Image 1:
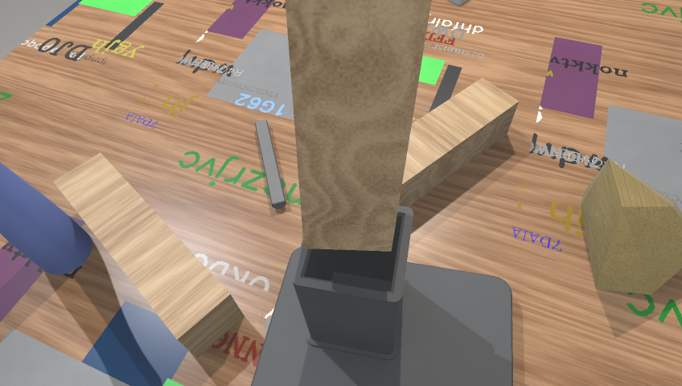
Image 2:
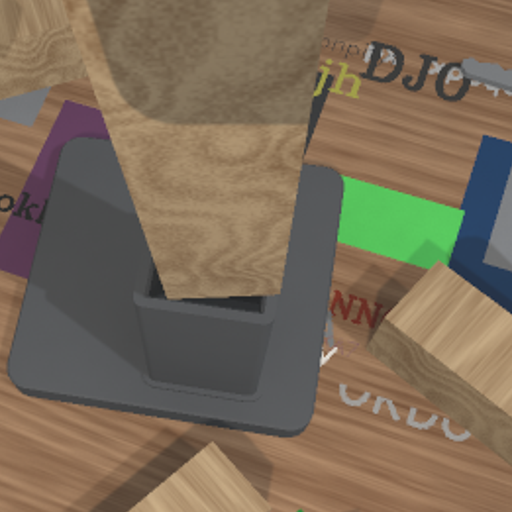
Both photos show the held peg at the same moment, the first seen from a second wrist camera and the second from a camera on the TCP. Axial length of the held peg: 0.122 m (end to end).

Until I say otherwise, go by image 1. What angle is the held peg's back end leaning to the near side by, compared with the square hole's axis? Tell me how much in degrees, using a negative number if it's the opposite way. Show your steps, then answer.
If it were straight, the held peg would be seen about 32° from end-on
It's seen about 41° from end-on
Its back end leans 41 - 32 = 9° to the far side, so its tip points to the near side
Final answer: -9
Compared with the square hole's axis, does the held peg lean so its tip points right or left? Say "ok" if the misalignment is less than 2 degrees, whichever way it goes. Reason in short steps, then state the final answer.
Tip at (348, 216)
50 mm back along its center line: (353, 90)
If it were straight, that would be at (340, 109)
The difference has a component of 14.1 px right
At about 3.95 px/mm, that's 14.1 / 3.95 = 3.6 mm
Its back end leans asin(3.6 / 50) = 4° that way, so its tip points left
Final answer: left
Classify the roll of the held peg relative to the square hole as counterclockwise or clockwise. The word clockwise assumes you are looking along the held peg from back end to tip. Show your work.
Across its tip, its midline runs from (307, 215) to (389, 218)
Matched to the square hole, that would run from (308, 209) to (389, 223)
So it's rolled about 10° counterclockwise
Final answer: counterclockwise
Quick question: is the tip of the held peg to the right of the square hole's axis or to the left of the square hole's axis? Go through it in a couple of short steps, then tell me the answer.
Tip at (348, 216), square hole at (355, 243)
Gap along the axis ≈ 11.4 mm
Pushed straight in, it lands at (349, 233)
Its miss has a component of 4.7 px left
Scale that way ≈ 2.8 px/mm
Offset = 4.7 / 2.8 = 1.7 mm
Final answer: left
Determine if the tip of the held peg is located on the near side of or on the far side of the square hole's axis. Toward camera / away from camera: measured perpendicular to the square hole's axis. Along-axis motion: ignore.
far side
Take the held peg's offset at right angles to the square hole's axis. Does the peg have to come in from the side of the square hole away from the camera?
Yes
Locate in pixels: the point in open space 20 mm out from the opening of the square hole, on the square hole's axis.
(353, 213)
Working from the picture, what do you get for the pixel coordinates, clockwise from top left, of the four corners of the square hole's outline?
(323, 203), (402, 214), (390, 290), (303, 275)
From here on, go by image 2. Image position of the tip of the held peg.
(222, 242)
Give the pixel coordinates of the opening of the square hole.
(213, 251)
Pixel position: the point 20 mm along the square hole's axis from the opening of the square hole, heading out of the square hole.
(214, 209)
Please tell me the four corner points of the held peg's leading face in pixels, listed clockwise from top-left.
(166, 193), (277, 186), (279, 294), (167, 299)
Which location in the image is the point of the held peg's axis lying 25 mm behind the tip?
(218, 199)
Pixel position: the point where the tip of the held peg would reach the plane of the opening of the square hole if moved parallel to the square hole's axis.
(220, 265)
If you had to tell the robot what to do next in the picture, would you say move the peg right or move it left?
I'd say move it left.
